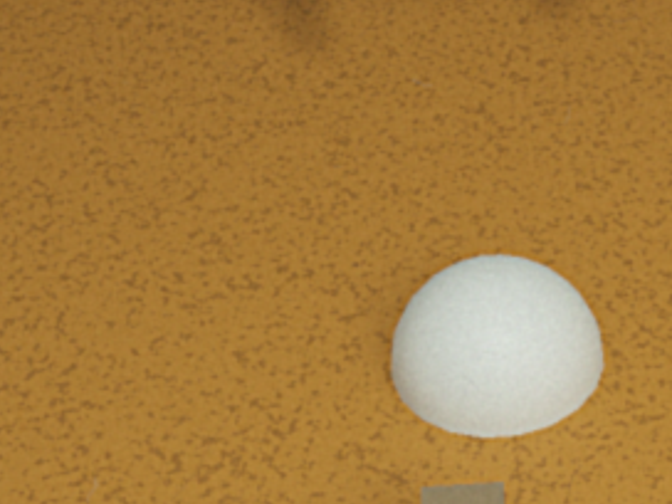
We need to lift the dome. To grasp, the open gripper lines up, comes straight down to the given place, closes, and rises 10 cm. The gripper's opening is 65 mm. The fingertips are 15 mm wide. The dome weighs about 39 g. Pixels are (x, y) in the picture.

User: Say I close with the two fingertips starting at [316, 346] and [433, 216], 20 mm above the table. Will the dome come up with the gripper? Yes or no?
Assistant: No
